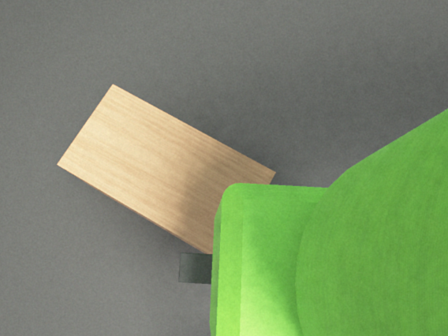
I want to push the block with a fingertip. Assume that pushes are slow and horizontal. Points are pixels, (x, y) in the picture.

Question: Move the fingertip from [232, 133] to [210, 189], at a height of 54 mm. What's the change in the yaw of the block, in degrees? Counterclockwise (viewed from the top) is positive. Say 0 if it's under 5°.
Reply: -28
